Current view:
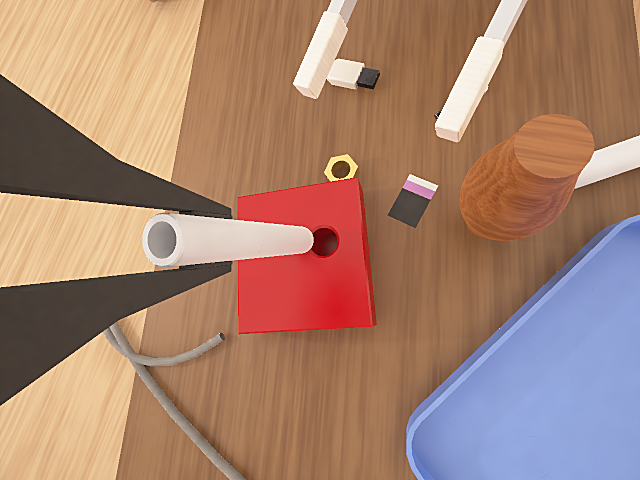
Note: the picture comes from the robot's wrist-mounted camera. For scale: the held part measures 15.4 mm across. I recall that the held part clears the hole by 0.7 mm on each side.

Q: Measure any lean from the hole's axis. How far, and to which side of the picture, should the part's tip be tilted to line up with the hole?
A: 5° to the left

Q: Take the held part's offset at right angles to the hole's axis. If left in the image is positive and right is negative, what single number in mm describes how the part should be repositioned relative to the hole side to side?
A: -12.2 mm

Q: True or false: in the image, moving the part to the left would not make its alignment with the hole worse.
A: False

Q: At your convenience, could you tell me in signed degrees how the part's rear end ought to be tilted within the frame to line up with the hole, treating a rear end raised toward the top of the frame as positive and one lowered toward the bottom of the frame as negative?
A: +12°

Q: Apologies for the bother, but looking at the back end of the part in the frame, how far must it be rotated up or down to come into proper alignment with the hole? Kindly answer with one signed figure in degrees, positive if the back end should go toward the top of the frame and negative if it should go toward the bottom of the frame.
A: +12°
